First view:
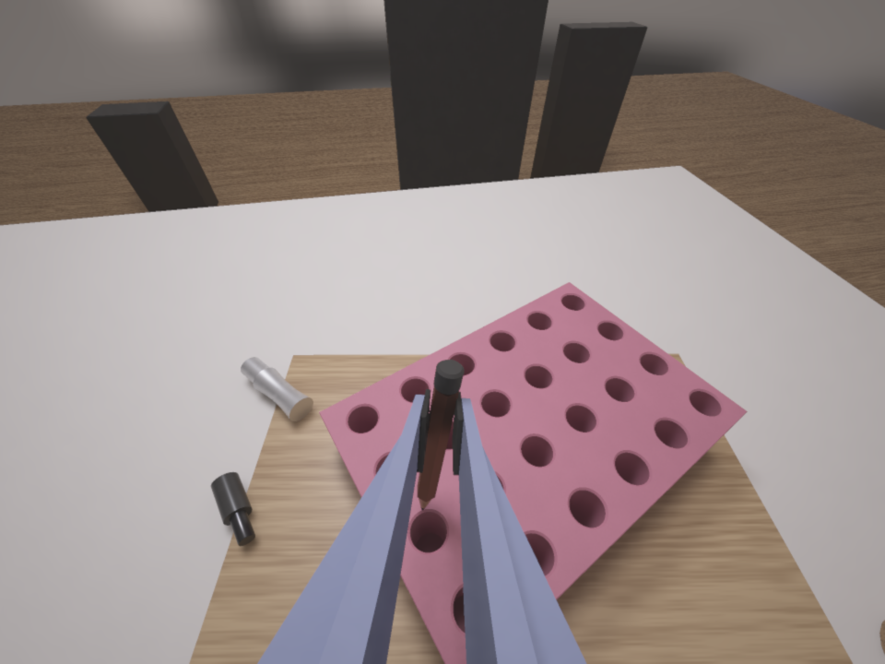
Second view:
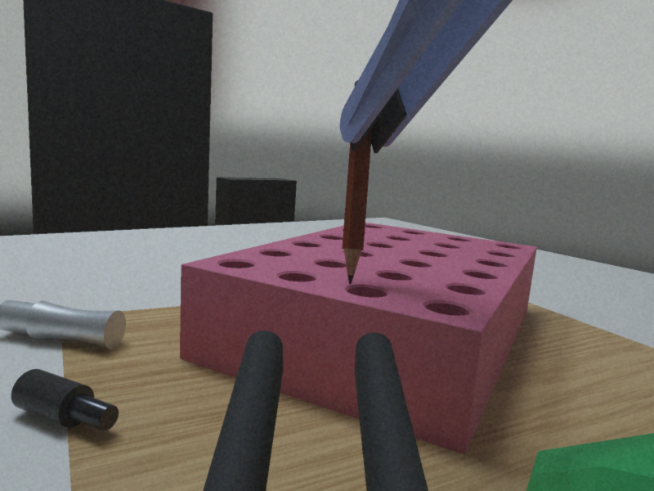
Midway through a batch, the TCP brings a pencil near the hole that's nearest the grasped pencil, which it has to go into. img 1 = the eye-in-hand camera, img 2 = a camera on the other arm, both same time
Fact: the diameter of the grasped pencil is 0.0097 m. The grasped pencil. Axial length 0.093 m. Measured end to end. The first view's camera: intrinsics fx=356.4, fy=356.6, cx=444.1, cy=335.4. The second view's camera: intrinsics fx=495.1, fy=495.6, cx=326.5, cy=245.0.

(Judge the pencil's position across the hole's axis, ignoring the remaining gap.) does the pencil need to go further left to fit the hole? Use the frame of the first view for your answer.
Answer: no
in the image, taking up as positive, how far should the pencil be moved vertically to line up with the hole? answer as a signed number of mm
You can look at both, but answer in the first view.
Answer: -9.3 mm
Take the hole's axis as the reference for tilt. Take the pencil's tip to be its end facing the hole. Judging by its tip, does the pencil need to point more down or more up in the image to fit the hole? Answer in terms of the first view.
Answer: up
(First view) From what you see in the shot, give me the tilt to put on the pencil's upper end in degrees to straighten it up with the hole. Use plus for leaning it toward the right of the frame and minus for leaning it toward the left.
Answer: -7.3°
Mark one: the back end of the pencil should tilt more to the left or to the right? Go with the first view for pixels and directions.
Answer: left
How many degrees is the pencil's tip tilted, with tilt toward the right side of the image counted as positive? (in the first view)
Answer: -7.3°
